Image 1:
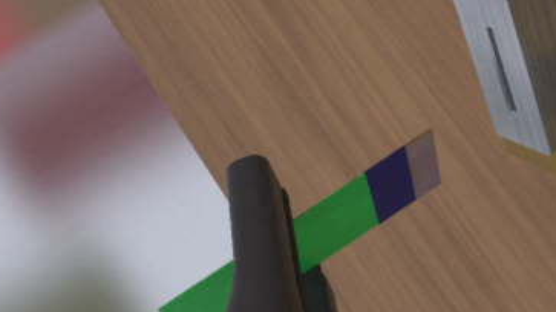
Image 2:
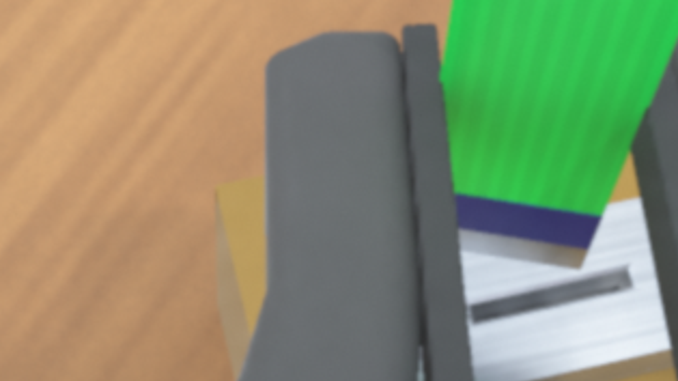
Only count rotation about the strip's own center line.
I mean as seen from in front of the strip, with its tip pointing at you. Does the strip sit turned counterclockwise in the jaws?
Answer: yes
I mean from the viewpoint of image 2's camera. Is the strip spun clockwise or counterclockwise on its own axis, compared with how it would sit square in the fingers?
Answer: clockwise
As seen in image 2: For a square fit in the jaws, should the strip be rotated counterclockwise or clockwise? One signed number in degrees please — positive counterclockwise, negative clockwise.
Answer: 11
